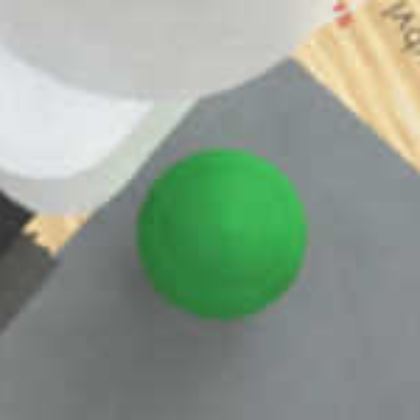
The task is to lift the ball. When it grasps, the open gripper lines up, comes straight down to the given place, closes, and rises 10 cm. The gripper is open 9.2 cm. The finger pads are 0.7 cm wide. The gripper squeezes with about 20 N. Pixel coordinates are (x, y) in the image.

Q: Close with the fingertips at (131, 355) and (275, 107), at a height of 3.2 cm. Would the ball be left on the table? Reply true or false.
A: false
